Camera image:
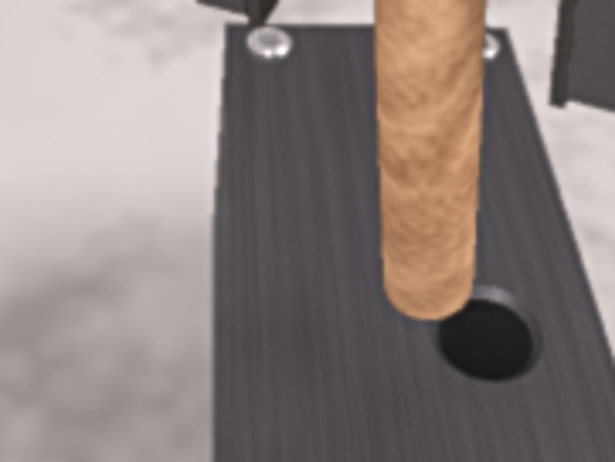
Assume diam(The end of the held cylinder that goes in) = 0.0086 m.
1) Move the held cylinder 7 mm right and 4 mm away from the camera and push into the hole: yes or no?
No. Tilt the held cylinder's top 6° right and 9° away from the camera, pivoting on its leading end. Then make that move, and guide it straight in.

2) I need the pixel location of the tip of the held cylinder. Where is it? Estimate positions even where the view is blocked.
(428, 282)

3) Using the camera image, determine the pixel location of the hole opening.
(486, 332)

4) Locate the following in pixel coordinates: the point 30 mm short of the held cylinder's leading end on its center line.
(429, 75)

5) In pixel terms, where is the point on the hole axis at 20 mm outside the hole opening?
(521, 196)

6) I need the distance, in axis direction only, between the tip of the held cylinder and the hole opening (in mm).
10 mm

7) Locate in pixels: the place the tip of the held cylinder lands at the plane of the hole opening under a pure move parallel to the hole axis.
(414, 347)
